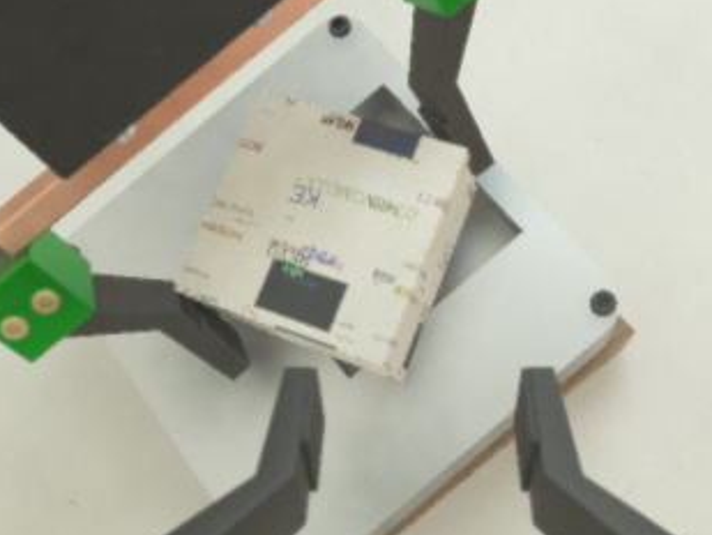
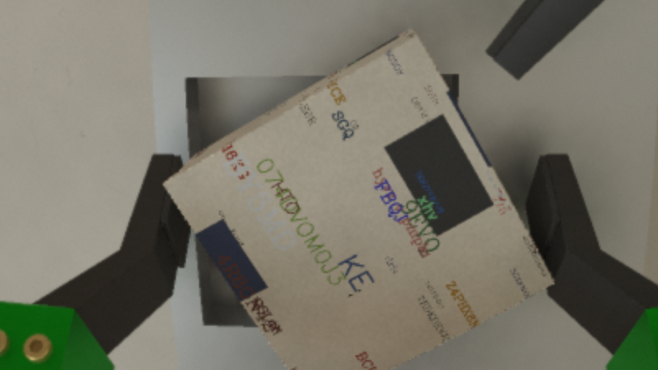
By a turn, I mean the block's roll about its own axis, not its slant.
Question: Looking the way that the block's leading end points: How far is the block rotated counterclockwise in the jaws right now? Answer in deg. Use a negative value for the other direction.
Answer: 30
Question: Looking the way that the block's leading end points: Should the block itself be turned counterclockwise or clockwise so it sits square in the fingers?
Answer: clockwise
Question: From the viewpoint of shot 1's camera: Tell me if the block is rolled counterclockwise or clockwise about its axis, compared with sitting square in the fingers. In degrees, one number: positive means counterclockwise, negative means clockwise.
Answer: 30
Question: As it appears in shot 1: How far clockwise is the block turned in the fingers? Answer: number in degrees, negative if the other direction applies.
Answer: -30
